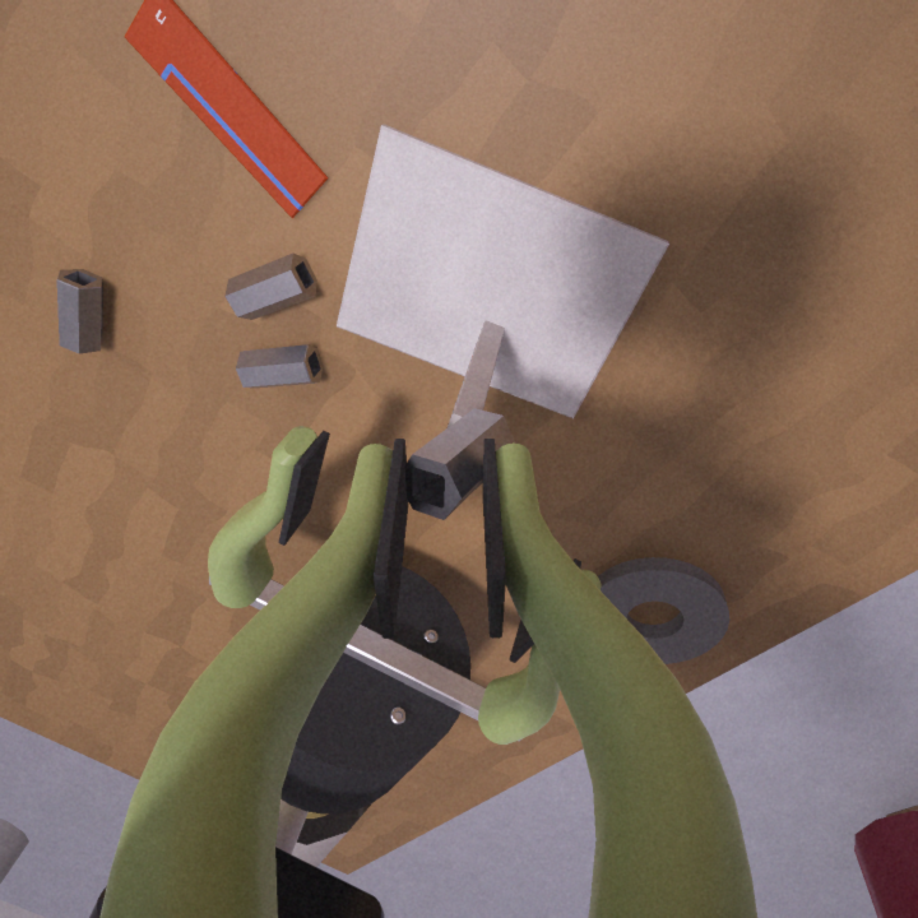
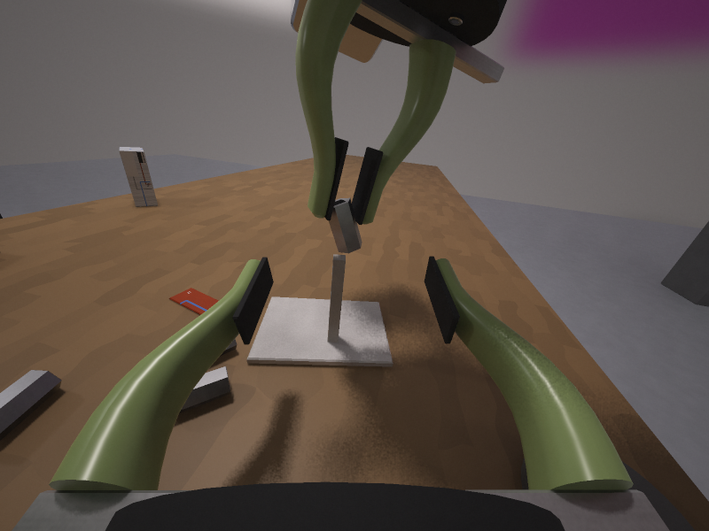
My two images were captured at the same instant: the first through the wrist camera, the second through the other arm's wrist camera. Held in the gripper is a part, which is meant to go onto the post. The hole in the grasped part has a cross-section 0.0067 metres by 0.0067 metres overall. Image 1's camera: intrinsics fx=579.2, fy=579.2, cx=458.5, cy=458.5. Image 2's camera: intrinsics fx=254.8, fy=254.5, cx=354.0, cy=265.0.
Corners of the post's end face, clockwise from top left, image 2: (333, 254), (345, 255), (345, 260), (333, 259)
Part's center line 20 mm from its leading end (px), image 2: (339, 211)
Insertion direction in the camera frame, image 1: [0.16, -0.56, 0.81]
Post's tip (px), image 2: (339, 257)
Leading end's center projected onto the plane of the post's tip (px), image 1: (490, 426)
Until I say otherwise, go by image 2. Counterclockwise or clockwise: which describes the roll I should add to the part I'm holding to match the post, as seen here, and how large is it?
Clockwise, 19.1°.
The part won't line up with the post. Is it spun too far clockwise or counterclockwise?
It's spun 19.1° too far counterclockwise.
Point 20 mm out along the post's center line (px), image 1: (445, 483)
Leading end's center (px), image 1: (487, 436)
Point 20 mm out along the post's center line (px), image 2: (342, 219)
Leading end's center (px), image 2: (350, 247)
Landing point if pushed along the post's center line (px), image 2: (349, 255)
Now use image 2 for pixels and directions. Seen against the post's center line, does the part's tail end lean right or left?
Left
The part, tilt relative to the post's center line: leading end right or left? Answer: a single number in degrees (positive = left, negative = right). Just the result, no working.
-20.3
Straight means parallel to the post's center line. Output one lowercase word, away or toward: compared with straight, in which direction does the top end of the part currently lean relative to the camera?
toward
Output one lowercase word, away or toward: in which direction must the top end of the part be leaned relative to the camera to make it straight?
away
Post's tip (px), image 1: (461, 429)
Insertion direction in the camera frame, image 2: [-0.10, 0.88, 0.46]
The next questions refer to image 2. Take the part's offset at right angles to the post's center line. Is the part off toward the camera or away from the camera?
away from the camera
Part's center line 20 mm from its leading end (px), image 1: (440, 477)
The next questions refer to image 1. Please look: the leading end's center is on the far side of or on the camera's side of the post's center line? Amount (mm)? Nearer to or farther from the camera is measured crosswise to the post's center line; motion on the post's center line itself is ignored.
Camera's side, 3 mm
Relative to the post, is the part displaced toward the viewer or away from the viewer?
Toward the viewer
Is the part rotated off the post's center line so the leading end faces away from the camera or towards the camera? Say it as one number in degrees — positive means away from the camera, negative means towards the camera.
2.1
